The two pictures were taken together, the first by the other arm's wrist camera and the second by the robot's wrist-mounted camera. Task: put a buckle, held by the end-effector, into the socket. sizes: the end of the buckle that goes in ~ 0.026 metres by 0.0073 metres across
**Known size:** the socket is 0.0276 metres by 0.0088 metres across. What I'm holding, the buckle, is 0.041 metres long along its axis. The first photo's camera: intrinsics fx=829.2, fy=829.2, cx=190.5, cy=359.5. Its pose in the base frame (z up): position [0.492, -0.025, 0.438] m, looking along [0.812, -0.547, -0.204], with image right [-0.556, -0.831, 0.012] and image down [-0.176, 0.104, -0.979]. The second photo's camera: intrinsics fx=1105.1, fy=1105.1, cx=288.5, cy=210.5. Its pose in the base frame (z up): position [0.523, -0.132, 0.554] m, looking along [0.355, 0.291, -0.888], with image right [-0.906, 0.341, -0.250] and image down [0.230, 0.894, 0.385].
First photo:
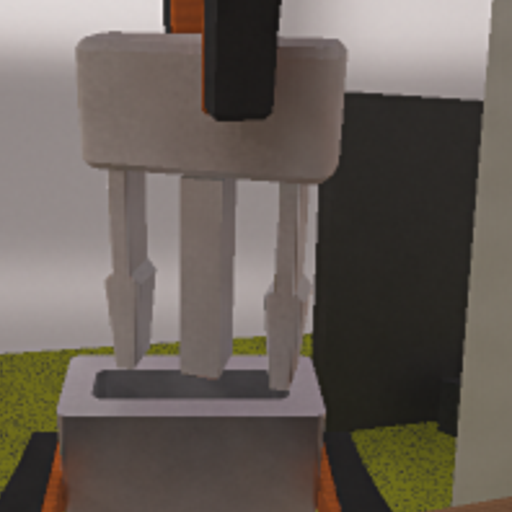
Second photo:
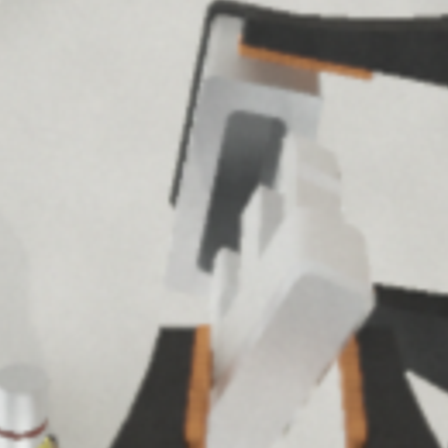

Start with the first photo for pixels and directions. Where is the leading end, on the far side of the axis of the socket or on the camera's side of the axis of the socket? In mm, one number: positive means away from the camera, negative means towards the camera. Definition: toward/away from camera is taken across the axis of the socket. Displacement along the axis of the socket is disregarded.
-5
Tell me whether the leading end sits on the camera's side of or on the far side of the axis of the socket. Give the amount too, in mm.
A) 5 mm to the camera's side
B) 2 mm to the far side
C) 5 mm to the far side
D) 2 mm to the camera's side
A
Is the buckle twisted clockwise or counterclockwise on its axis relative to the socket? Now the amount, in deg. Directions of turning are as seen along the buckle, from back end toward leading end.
Clockwise, 16°
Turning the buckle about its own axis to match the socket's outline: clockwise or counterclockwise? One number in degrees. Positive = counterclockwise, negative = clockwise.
16
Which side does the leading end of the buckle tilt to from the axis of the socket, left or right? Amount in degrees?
0°
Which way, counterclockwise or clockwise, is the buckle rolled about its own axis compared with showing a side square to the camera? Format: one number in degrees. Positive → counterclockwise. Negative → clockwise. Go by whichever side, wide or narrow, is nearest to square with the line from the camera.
-15
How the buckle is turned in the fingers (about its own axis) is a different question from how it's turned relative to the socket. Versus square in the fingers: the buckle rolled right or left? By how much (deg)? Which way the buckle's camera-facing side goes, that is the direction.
Left, 28°
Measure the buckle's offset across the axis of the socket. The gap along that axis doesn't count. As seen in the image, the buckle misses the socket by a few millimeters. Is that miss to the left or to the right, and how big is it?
To the right, 2 mm
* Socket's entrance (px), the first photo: (190, 383)
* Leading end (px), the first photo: (206, 366)
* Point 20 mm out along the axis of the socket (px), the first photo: (190, 250)
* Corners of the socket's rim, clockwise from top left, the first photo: (96, 369), (284, 369), (291, 399), (90, 399)
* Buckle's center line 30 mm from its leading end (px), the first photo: (209, 140)
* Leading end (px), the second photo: (274, 208)
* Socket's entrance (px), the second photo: (240, 198)
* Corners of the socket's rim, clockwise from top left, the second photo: (228, 107), (289, 119), (250, 281), (194, 271)
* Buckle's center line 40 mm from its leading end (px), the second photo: (274, 374)
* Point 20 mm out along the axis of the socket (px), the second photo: (235, 267)
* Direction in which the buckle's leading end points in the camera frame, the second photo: [-0.01, -0.46, 0.89]
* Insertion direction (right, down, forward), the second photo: [-0.01, -0.46, 0.89]
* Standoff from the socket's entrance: 5 mm
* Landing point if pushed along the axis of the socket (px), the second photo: (274, 191)
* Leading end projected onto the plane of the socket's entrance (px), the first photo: (206, 400)
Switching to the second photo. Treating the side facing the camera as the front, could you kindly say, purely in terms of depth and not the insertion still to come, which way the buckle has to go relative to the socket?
Toward the back
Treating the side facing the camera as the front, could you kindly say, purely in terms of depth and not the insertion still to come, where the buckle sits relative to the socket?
In front of it
